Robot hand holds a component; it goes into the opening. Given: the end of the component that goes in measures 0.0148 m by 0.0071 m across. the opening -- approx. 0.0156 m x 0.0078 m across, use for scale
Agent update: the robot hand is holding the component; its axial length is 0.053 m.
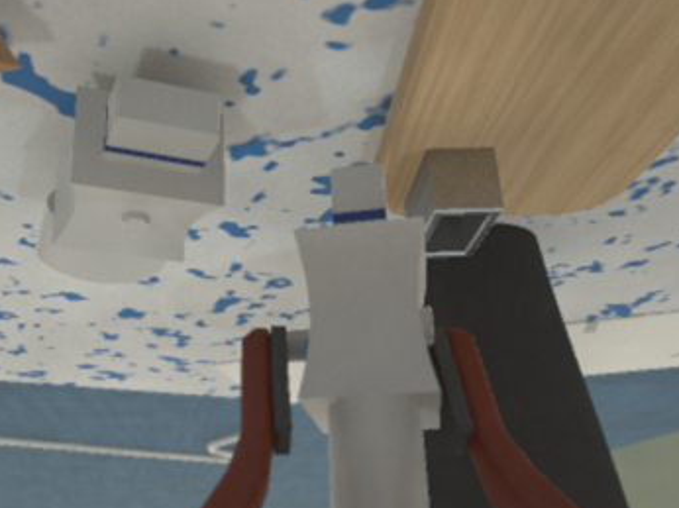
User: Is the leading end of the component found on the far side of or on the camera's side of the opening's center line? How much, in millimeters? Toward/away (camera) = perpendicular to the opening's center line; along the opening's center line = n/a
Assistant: 26.8 mm to the camera's side

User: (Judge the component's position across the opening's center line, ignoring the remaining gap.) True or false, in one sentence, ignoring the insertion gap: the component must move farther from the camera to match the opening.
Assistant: True, it must move farther from the camera.
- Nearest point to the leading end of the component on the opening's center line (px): (455, 250)
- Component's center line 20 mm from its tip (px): (368, 319)
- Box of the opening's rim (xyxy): [422, 215, 489, 254]

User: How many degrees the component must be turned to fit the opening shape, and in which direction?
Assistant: 13.4° clockwise

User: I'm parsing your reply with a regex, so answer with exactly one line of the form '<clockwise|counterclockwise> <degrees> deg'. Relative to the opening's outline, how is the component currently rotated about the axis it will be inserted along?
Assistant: counterclockwise 13.4 deg
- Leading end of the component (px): (361, 190)

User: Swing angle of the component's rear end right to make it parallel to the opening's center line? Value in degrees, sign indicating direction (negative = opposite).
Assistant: 1.3

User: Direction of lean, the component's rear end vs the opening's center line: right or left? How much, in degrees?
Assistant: 1.3° left
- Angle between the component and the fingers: 29.1°
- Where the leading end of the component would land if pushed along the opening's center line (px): (359, 173)

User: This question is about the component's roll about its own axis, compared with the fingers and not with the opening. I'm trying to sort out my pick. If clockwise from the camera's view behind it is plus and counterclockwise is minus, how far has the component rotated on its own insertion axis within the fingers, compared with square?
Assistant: -13.4°

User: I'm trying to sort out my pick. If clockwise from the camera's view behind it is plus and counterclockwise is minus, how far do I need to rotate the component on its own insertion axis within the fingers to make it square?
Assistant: 13.4°
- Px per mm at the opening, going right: 5.9
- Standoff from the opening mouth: 2.7 mm
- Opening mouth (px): (454, 236)

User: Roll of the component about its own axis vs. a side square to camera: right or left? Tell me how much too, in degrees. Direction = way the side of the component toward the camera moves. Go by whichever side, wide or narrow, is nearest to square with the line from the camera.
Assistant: 3.5° left
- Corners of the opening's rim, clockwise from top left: (442, 216), (489, 215), (464, 253), (422, 254)
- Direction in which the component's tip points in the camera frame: [0.00, -0.94, 0.35]
